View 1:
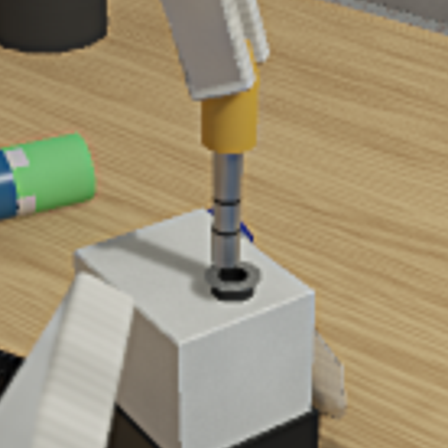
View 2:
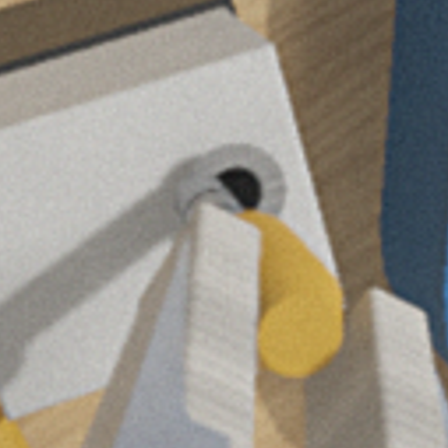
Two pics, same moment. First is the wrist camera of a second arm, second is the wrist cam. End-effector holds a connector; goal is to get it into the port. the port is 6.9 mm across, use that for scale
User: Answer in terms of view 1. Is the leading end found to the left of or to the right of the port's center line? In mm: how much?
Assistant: 2 mm left
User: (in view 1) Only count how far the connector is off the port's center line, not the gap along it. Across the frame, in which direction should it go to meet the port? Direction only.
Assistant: right
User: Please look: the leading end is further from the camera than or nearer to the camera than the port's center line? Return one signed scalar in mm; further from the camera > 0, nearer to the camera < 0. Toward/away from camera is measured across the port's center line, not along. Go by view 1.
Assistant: 4
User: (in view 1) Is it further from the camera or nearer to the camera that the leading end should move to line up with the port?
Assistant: nearer
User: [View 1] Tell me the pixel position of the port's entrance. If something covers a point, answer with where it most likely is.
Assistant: [233, 275]
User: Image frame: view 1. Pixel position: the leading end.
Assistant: [225, 264]
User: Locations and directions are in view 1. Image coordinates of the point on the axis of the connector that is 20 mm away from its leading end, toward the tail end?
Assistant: [227, 184]
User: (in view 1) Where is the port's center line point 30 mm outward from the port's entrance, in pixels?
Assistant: [232, 151]
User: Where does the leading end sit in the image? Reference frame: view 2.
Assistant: [198, 198]
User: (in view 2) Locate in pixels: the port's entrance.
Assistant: [235, 193]
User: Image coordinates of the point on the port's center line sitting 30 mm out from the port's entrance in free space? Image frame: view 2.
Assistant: [290, 269]
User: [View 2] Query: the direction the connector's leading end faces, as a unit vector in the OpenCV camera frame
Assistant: [-0.23, -0.25, 0.94]
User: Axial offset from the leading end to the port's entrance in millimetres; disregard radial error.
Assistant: 0 mm
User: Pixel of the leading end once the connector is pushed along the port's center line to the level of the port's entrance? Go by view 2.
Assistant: [198, 197]
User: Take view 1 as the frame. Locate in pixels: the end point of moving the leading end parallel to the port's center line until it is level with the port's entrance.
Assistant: [225, 265]
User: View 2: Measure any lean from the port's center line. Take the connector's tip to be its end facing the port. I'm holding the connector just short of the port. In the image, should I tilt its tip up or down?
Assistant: Up
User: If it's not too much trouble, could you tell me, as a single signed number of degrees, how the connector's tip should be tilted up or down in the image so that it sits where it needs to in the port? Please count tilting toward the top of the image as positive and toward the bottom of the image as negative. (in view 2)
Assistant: +2°
